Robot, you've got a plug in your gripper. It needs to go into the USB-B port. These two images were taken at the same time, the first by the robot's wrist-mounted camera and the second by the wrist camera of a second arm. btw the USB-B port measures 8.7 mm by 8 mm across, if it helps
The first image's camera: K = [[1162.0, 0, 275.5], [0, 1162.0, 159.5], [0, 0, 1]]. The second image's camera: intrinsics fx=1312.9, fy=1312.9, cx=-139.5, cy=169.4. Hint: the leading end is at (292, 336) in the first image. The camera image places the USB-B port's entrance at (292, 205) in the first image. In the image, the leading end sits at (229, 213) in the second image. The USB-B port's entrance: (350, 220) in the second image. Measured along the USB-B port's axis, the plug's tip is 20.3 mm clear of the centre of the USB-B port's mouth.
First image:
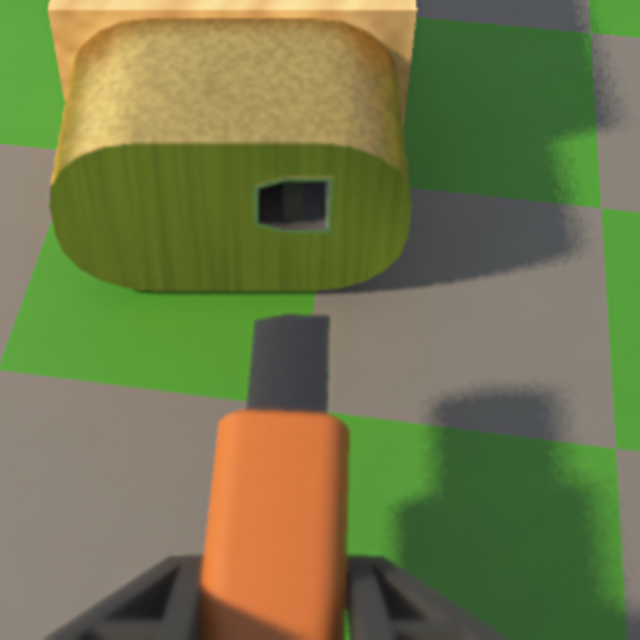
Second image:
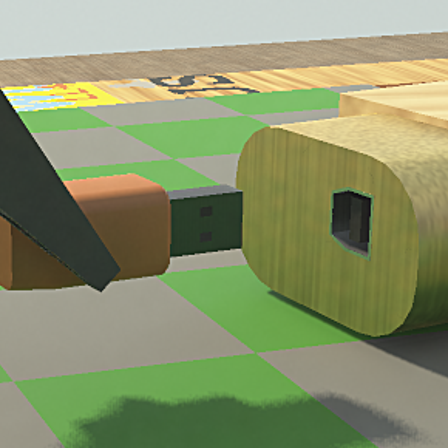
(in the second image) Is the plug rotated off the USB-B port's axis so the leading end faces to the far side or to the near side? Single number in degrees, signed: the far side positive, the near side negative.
-4
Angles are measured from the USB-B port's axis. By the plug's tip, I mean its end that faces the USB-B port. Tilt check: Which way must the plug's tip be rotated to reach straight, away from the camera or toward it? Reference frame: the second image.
The tip must be rotated 4° away from the camera.
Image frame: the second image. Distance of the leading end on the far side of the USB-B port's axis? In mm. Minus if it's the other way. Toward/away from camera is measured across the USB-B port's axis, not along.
-1.0
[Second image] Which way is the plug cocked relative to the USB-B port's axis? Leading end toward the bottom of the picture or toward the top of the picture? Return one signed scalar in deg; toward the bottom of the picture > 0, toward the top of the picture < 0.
1
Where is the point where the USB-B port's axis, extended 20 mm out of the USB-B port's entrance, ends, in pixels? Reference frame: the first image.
(294, 354)
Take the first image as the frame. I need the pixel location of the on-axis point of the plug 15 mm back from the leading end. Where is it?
(283, 474)
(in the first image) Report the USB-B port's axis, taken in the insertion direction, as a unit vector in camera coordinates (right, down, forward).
[0.00, -0.73, 0.68]
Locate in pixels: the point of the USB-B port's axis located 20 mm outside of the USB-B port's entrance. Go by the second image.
(231, 239)
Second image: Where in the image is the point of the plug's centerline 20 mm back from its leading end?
(96, 229)
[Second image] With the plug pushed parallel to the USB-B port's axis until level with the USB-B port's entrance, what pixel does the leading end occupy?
(351, 195)
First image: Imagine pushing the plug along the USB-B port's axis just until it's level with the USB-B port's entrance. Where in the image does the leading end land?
(290, 184)
